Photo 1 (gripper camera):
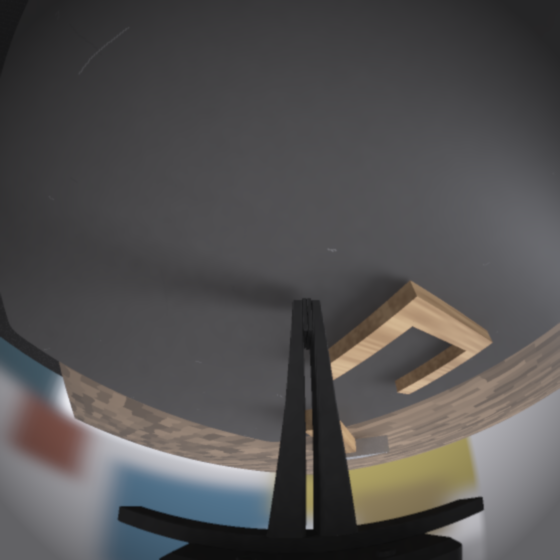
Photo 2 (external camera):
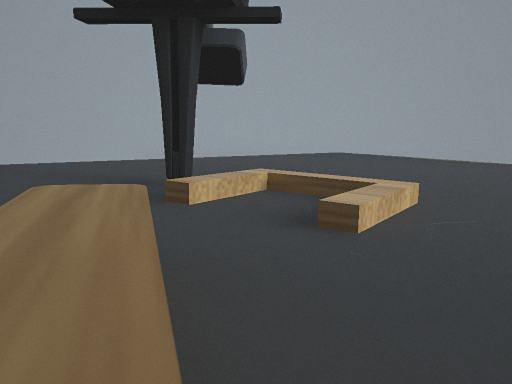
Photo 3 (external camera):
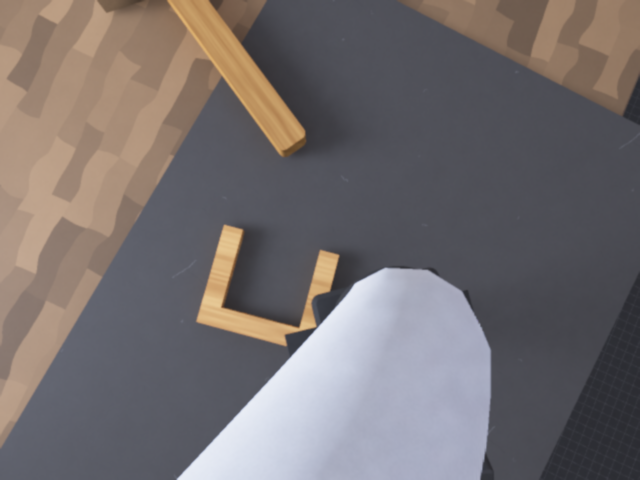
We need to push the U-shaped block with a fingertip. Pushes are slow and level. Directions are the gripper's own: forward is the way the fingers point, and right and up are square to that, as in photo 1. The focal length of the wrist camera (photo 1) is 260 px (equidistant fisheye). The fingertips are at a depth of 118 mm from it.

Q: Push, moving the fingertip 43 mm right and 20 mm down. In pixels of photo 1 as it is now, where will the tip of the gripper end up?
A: (380, 333)

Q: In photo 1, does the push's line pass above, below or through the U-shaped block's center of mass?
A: Through it

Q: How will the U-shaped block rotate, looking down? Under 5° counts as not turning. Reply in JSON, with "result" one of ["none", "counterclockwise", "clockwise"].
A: {"result": "none"}

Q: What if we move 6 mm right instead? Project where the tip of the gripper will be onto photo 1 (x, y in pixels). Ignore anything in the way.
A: (317, 309)
